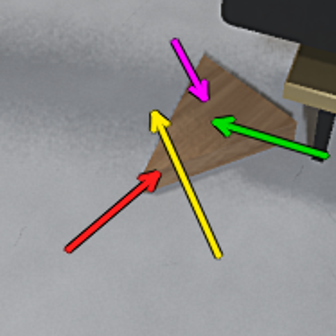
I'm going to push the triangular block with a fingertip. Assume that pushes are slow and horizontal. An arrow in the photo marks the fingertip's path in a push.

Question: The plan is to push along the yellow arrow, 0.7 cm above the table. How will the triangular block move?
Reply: It slides, and turns clockwise by about 50° (seen from above).

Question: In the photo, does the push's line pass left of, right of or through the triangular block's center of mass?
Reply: Left of it

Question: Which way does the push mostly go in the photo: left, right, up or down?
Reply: up

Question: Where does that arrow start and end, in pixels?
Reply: From (218, 255) to (154, 113)
